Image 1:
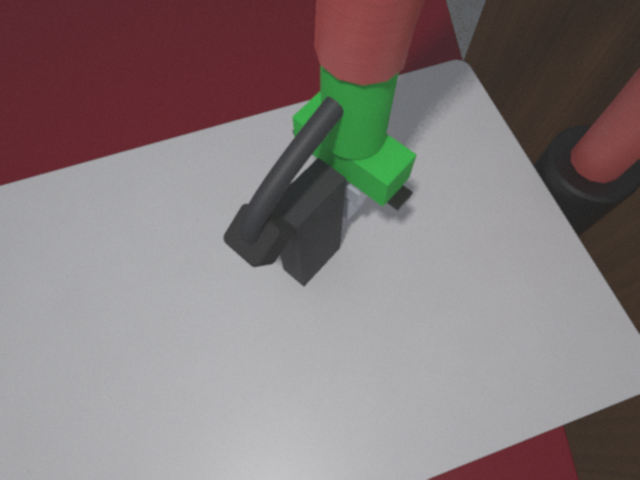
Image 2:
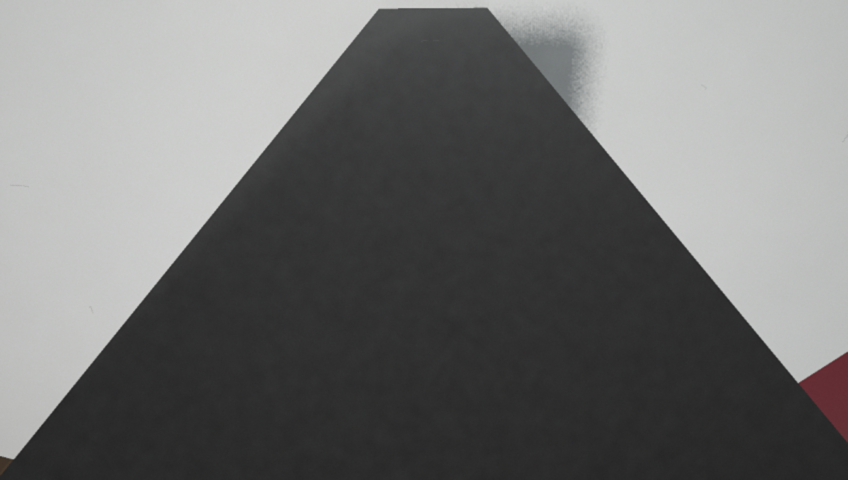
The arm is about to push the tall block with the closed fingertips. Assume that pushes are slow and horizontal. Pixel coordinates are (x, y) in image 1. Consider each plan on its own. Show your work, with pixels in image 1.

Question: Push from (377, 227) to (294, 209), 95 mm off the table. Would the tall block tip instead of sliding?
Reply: Center of mass: (310, 230)
The push is 95 mm up, and the edge of the base is 15 mm past the center of mass.
Tipping takes table friction over about 0.2, and most tables have more.
Answer: Yes

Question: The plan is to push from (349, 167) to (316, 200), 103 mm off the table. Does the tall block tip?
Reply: Center of mass: (310, 230)
The push is 103 mm up, and the edge of the base is 26 mm past the center of mass.
Tipping takes table friction over about 0.3, and most tables have more.
Answer: Yes
